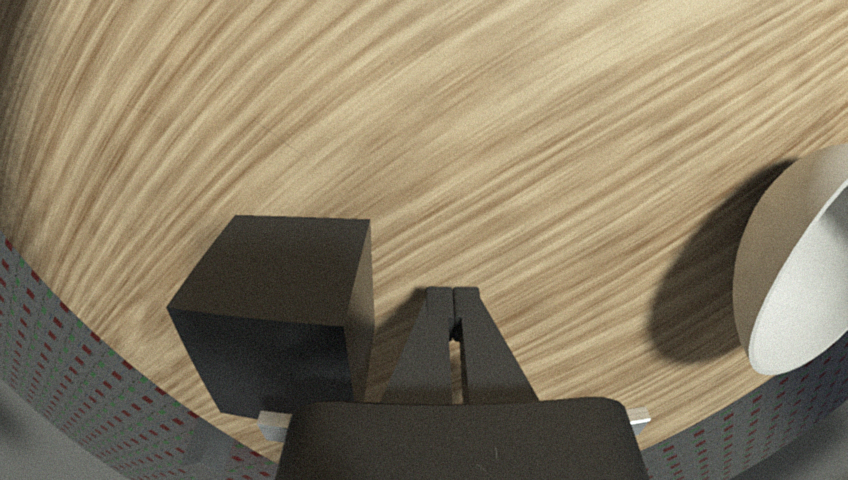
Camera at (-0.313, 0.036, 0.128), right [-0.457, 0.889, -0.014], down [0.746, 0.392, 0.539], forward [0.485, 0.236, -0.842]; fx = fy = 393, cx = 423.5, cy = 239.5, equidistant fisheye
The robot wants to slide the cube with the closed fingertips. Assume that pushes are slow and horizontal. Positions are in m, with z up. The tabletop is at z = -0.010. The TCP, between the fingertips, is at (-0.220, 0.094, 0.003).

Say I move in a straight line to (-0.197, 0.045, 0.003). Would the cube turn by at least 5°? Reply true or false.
false

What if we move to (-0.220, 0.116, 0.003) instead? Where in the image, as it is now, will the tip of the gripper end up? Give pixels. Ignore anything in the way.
(493, 315)
